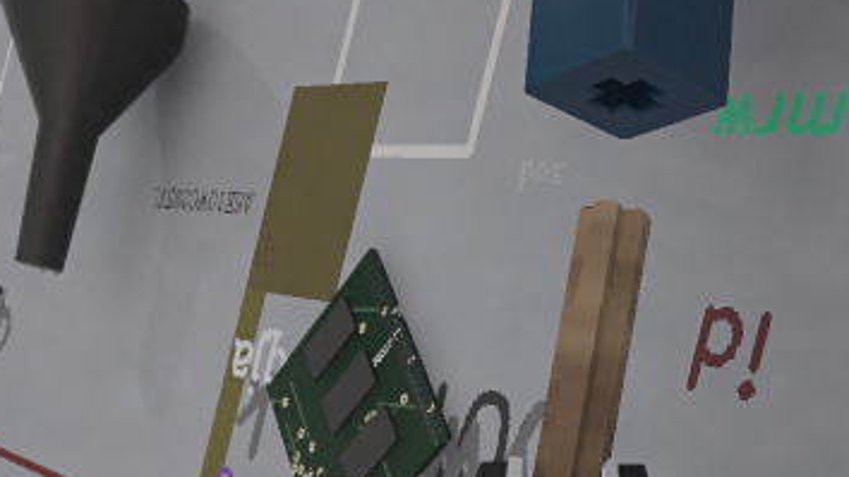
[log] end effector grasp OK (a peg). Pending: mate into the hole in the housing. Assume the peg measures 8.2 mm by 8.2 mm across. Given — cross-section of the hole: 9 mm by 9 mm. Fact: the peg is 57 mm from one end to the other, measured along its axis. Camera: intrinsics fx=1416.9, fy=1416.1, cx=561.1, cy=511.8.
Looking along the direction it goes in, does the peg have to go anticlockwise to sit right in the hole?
Yes
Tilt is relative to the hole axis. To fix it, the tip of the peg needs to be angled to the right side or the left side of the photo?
It needs to be angled to the left side.
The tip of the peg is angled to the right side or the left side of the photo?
It is angled to the right side.
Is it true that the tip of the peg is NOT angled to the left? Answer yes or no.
yes
